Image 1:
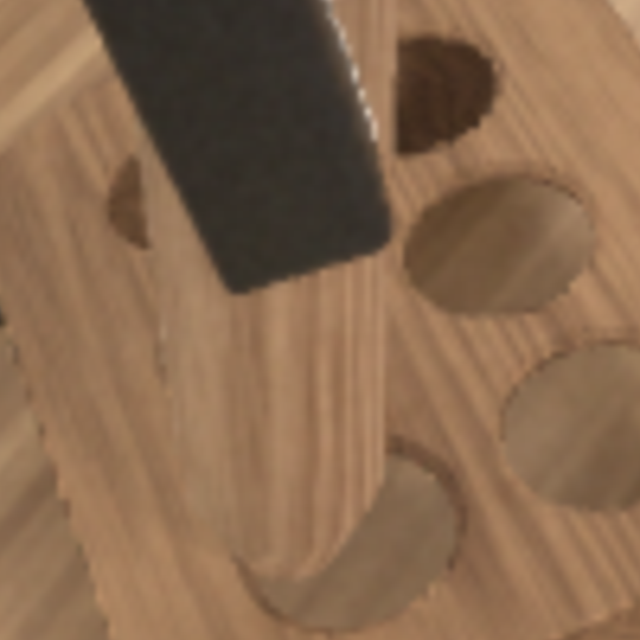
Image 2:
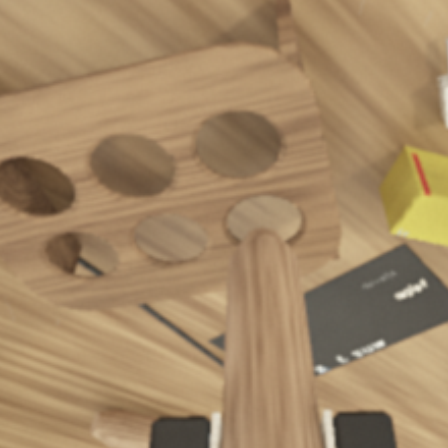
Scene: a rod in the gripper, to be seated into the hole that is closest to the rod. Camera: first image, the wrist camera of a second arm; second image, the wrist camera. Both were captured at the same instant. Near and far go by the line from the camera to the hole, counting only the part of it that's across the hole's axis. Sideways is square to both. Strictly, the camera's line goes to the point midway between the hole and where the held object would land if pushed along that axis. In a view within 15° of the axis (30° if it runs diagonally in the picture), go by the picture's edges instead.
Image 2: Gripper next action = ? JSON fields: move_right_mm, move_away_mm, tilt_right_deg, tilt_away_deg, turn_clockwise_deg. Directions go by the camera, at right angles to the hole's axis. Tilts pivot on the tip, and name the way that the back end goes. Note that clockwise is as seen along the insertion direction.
{"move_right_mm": 0.6, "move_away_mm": -5.2, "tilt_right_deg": -1, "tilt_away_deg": 11, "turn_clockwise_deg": 0}
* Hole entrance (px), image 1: (349, 530)
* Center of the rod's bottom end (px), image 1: (287, 532)
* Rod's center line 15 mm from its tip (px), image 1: (280, 428)
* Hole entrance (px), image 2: (264, 225)
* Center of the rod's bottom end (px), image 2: (262, 243)
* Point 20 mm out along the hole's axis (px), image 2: (266, 289)
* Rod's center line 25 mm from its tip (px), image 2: (265, 311)
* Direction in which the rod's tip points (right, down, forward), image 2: [-0.03, -0.56, 0.83]
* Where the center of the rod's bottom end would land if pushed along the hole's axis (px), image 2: (262, 240)
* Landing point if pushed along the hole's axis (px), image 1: (290, 539)
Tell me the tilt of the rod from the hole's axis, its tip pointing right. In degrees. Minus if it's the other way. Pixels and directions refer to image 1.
-11
